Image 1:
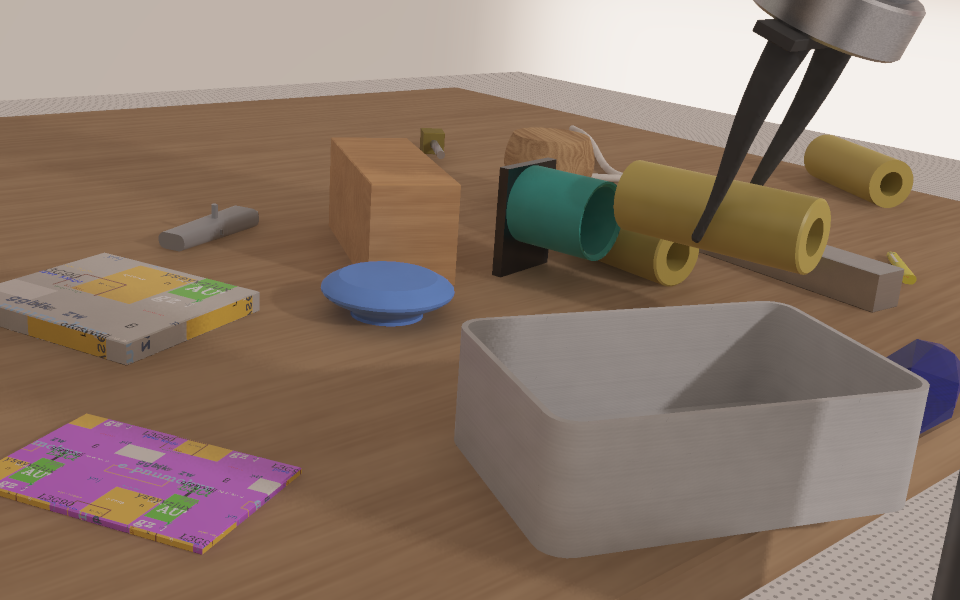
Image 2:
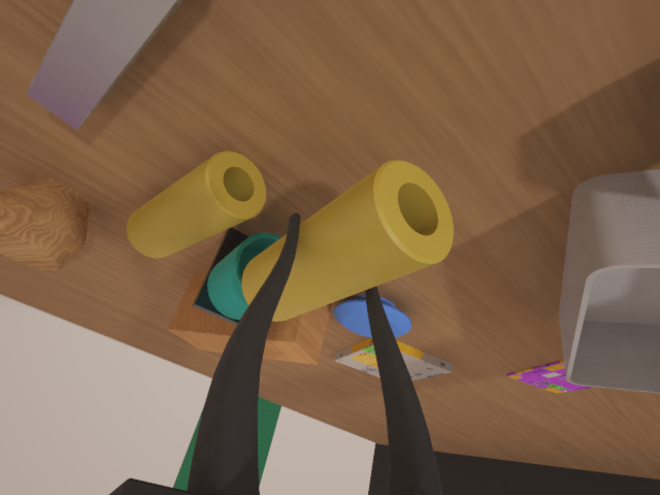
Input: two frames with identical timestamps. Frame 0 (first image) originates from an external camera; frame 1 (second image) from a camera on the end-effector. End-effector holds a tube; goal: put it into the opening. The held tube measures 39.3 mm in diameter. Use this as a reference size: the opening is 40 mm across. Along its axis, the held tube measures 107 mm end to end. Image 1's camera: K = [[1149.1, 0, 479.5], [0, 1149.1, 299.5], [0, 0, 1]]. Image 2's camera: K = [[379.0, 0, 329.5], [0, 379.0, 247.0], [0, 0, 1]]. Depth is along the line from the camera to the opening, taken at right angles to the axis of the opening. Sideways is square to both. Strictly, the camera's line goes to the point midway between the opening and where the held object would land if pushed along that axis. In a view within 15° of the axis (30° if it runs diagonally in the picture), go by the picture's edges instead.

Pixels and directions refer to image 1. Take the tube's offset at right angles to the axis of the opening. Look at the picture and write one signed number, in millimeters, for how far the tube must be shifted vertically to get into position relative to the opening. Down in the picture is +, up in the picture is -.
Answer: +18 mm

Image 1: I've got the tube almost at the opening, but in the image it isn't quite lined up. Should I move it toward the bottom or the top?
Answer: bottom

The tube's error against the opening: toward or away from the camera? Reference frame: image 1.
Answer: Toward

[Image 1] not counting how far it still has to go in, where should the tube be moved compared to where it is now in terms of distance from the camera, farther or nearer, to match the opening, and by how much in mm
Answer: farther, 5 mm

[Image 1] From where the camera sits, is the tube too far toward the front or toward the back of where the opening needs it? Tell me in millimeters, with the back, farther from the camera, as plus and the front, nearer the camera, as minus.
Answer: -5 mm
